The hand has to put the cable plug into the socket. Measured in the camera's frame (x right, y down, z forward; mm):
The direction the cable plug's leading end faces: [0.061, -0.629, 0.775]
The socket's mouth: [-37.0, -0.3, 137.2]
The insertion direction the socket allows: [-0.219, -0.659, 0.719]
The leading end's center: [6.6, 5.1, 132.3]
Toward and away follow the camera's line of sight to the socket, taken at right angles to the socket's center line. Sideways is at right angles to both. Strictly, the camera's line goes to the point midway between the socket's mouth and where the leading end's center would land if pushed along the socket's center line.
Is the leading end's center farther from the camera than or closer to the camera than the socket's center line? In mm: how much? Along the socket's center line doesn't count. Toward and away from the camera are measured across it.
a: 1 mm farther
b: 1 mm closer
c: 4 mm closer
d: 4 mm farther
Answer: d
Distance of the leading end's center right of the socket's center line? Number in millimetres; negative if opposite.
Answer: 41
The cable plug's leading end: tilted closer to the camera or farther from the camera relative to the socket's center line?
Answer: farther
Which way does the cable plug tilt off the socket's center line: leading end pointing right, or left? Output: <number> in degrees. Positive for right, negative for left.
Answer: 16
